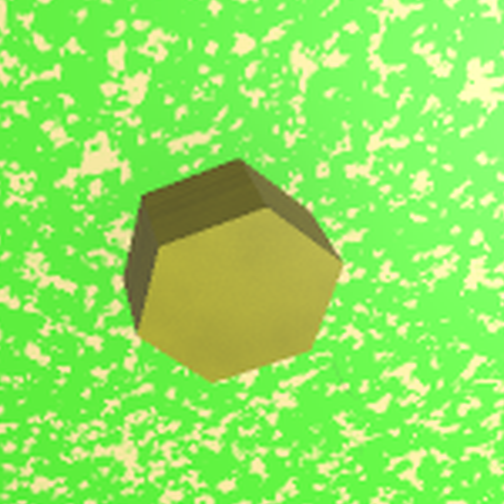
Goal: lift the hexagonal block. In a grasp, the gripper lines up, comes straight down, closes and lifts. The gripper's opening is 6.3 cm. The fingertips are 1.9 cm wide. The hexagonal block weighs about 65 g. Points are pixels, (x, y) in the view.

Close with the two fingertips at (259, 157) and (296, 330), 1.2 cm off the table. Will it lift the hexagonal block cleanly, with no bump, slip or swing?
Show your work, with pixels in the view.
Way in: clear.
The fingers overlap it by 1.9 cm from their tips.
Width at the pads: 5.1 cm
Once gripped, the pads press on it head-on.
Weight: about 65 g
Center of mass: (225, 271), 1.7 cm horizontally from the middle of where it's gripped
The pads can hold that.
Answer: Yes
